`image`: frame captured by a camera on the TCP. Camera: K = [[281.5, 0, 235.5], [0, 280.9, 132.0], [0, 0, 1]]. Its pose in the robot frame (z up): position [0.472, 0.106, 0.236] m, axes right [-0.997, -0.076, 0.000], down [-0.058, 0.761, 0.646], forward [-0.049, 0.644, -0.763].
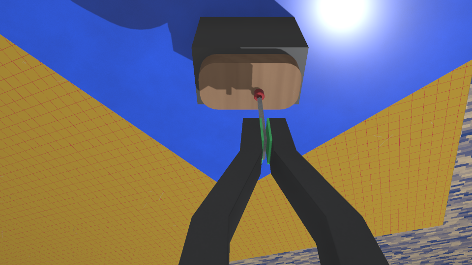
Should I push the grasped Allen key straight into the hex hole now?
Yes. It's lined up and straight, so guide it straight in.
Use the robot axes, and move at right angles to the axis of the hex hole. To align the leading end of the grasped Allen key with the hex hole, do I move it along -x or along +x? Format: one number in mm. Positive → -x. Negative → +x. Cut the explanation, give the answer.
0
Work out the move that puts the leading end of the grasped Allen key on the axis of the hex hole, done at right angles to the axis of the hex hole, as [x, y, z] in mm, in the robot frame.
[0.0, 0.0, 0.0]
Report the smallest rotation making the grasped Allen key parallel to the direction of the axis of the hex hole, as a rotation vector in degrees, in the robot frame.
[0, 0, 0]
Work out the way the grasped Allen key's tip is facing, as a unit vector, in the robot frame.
[0.00, 0.00, -1.00]
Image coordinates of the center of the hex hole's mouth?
x=259, y=97
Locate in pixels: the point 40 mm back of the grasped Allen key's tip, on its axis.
x=264, y=139
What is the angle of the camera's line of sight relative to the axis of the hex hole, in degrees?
33°
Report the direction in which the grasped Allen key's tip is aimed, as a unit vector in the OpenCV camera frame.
[0.00, -0.65, 0.76]
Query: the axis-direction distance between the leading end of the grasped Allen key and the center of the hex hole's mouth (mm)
2 mm
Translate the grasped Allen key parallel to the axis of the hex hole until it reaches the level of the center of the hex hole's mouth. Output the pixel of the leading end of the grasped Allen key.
x=259, y=97
